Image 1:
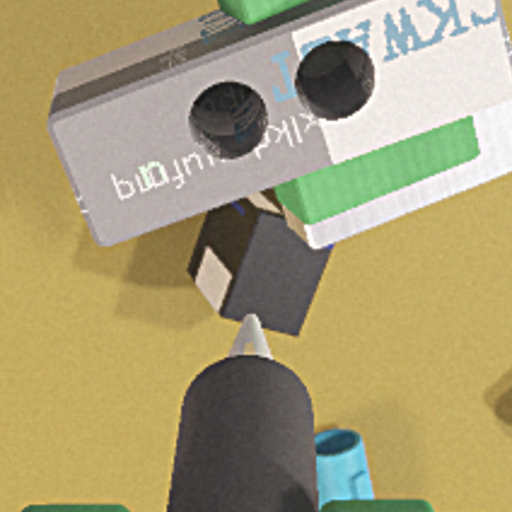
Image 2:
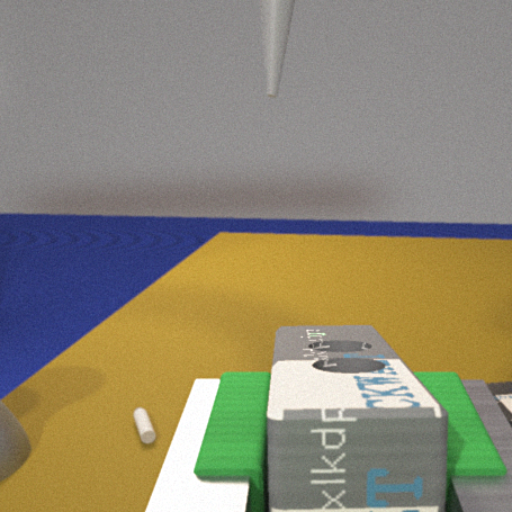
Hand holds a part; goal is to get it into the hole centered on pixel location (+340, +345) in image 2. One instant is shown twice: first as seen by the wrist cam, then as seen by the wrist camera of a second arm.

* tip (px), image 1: [250, 320]
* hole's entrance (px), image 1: [228, 120]
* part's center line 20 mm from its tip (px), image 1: [248, 386]
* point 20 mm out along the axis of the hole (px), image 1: [236, 161]
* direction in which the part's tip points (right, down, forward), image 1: [0.11, -0.44, 0.89]
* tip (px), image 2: [272, 96]
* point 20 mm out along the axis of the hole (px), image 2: [340, 236]
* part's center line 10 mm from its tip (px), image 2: [275, 37]
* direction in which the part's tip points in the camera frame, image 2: [-0.06, 0.99, 0.11]
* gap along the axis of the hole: 44.6 mm
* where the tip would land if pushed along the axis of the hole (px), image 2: [276, 343]
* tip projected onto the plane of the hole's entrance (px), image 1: [230, 201]
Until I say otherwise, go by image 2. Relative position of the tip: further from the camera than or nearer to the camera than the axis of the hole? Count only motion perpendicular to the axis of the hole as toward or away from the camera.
further
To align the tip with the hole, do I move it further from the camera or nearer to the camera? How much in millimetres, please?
nearer, 3.4 mm
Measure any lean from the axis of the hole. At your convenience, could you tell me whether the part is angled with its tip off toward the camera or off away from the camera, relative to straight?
Toward
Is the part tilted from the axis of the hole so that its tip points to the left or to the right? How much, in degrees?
left, 4 degrees
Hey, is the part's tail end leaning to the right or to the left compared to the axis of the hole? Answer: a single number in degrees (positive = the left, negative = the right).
-4
